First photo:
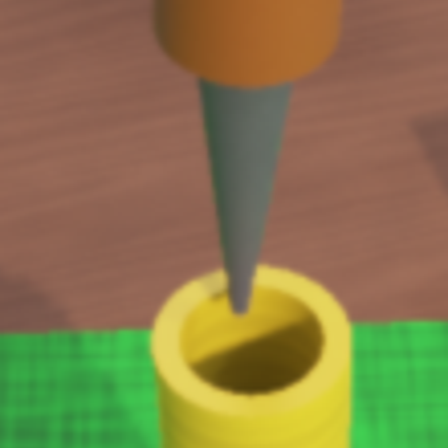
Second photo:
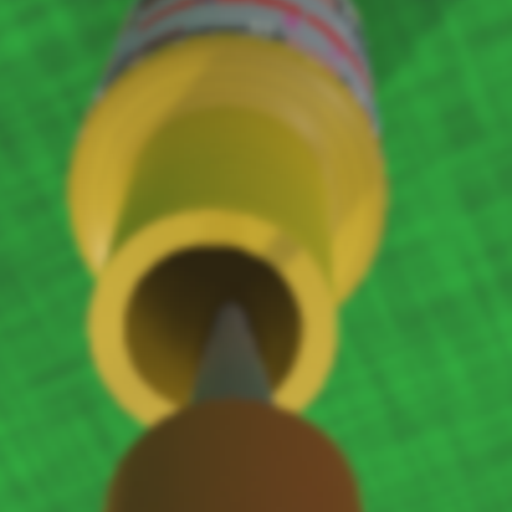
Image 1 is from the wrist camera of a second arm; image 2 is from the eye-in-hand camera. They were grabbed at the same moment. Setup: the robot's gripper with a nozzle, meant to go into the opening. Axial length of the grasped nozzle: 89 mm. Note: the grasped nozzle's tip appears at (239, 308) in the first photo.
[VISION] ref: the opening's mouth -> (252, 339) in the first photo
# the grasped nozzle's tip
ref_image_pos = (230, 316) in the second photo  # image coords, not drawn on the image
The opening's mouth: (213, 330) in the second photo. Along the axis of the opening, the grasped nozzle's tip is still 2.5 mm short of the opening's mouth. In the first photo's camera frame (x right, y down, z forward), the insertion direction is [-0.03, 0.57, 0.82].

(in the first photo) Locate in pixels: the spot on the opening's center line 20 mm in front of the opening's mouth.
(248, 210)
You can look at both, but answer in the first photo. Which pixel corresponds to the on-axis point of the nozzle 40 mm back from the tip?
(246, 18)
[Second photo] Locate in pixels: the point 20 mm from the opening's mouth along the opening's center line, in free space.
(203, 413)
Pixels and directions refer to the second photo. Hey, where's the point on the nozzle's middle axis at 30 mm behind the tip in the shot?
(232, 460)
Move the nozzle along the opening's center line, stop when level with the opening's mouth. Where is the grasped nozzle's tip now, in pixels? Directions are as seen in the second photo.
(231, 307)
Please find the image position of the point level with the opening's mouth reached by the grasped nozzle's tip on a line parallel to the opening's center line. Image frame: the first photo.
(240, 323)
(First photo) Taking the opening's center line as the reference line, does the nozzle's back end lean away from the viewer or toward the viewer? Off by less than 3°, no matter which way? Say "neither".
neither
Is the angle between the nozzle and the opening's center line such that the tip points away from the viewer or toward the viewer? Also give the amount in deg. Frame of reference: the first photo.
toward, 1°
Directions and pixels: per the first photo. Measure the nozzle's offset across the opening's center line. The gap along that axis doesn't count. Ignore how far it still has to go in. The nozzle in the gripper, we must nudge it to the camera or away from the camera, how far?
To the camera, 2 mm.
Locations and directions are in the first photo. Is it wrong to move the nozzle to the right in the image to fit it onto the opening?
No
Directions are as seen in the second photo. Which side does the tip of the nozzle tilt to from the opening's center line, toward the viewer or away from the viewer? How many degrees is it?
toward, 2°
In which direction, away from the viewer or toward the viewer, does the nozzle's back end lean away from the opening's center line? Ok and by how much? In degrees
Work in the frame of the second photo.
away, 2°
